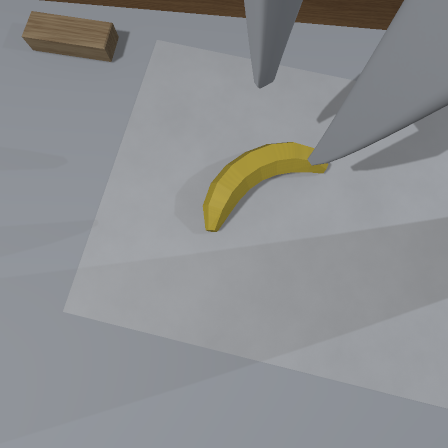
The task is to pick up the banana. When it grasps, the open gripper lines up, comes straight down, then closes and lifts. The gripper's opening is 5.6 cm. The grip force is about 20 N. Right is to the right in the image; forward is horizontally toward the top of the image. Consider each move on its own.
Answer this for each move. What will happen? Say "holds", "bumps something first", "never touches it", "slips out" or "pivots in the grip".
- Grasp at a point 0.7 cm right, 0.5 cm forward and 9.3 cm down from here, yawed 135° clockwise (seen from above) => bumps something first
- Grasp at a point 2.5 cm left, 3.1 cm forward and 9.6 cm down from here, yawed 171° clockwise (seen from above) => bumps something first
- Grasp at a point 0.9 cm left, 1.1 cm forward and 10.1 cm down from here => holds
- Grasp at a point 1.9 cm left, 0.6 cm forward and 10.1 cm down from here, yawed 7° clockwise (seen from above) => holds
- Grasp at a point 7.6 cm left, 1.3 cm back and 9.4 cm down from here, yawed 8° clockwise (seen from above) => never touches it
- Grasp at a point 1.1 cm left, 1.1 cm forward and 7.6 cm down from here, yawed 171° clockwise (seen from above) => never touches it
